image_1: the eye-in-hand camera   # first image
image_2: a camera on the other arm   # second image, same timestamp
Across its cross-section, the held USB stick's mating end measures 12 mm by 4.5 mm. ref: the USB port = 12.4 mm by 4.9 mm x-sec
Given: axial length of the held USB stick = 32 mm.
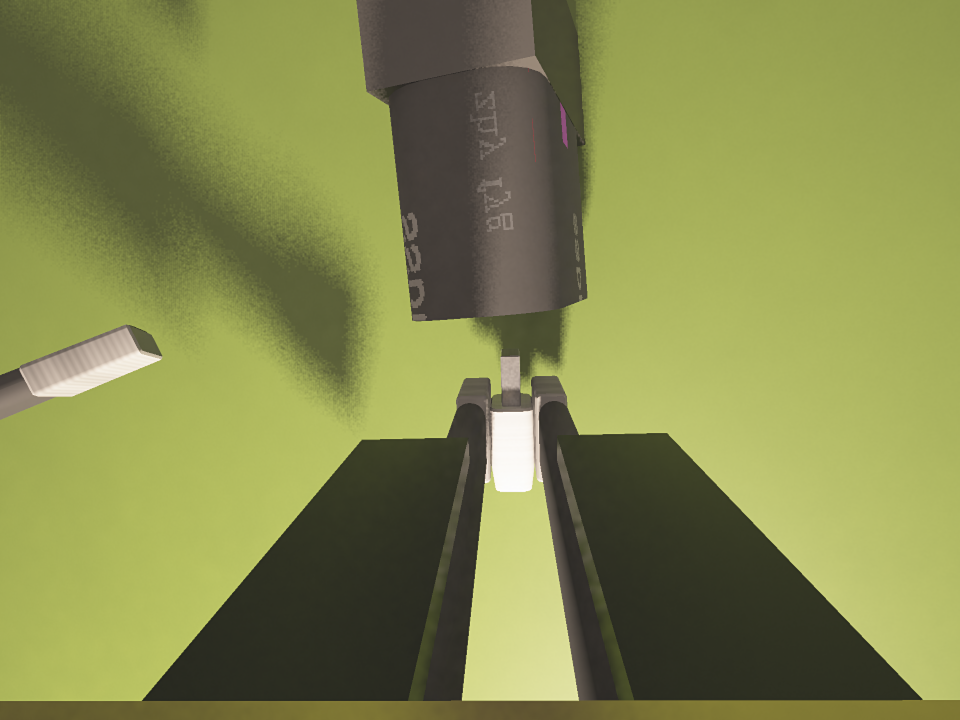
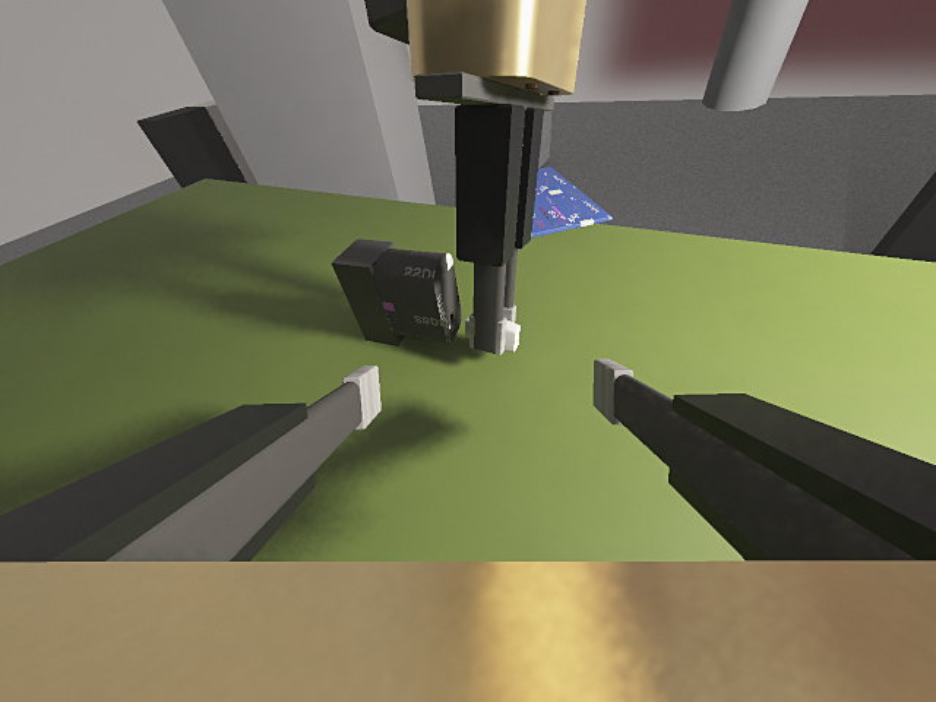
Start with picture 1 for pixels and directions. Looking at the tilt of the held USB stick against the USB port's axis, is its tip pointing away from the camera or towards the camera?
Towards
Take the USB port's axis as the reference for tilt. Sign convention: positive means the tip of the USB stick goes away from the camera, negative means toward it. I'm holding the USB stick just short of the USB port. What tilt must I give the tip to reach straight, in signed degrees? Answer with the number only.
2
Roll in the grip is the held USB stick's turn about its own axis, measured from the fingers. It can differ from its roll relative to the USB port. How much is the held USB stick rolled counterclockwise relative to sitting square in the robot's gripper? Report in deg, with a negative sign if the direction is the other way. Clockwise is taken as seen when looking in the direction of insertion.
0
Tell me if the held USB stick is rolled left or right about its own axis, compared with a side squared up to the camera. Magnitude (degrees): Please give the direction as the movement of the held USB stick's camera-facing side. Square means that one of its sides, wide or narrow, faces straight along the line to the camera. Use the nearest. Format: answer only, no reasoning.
0 degrees
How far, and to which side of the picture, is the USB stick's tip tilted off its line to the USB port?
3° to the right
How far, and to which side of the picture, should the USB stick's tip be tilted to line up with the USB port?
3° to the left
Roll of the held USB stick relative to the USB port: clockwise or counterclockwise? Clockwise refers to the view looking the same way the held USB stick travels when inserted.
Clockwise
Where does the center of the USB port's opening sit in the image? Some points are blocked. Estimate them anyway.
(523, 304)
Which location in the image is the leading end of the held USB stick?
(510, 352)
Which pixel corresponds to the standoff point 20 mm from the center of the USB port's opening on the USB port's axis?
(530, 386)
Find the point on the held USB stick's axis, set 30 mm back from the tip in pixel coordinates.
(513, 471)
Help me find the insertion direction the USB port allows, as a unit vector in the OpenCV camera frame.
[-0.09, -0.99, -0.12]
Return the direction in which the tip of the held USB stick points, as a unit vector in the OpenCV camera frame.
[-0.04, -0.99, -0.16]
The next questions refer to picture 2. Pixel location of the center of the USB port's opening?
(452, 321)
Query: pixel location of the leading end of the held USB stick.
(466, 327)
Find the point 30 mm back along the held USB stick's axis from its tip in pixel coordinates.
(513, 337)
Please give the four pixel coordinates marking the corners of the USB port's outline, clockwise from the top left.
(452, 311), (455, 326), (452, 331), (449, 316)
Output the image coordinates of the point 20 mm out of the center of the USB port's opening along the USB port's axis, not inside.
(482, 326)
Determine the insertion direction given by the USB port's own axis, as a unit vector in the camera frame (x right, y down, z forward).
[-0.93, -0.17, 0.32]
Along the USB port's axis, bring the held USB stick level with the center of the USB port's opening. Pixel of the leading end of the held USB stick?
(449, 324)
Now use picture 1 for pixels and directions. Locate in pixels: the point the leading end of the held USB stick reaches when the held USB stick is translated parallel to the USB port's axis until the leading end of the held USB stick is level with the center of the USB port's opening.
(505, 305)
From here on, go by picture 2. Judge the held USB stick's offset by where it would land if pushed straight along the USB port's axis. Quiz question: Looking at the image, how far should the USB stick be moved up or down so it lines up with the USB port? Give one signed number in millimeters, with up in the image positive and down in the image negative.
+2 mm
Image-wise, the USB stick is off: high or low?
Low
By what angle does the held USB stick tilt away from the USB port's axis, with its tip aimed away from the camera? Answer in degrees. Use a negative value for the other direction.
2
